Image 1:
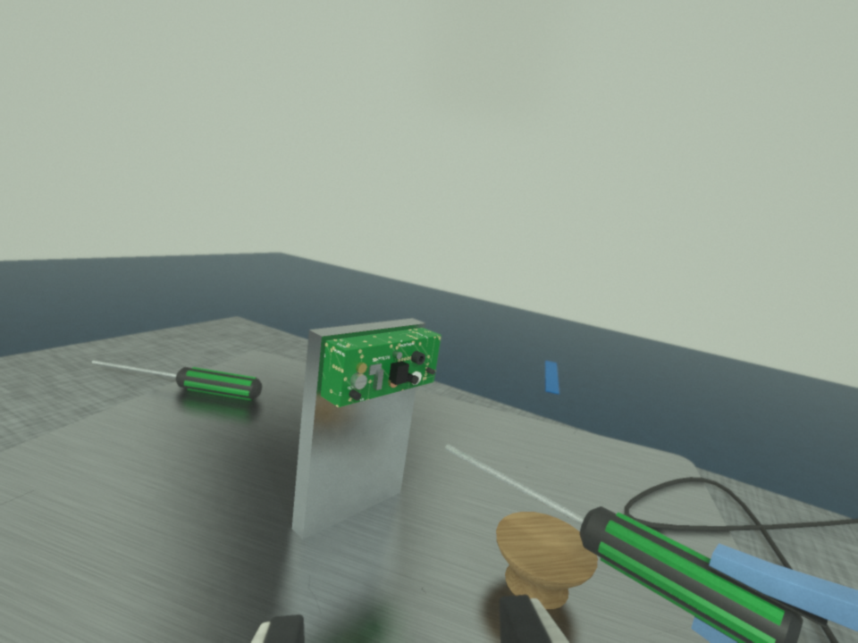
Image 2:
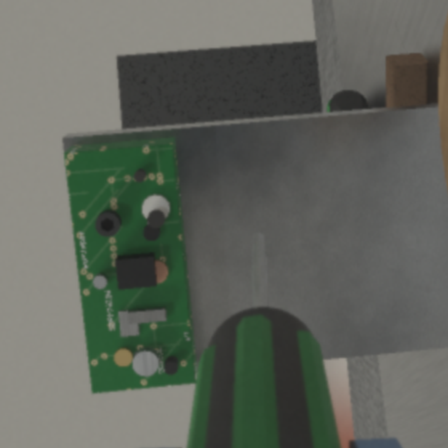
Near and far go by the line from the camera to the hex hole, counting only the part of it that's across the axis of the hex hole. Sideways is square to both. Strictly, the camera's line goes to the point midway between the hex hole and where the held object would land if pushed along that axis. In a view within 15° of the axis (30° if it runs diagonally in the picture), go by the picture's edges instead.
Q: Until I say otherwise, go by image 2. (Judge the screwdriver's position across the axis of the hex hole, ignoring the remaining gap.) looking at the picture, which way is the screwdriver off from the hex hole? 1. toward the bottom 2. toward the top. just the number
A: 2
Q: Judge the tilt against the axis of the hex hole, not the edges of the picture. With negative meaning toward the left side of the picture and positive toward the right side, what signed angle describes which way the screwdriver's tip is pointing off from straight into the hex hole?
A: +2°
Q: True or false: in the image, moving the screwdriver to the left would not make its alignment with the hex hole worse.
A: True
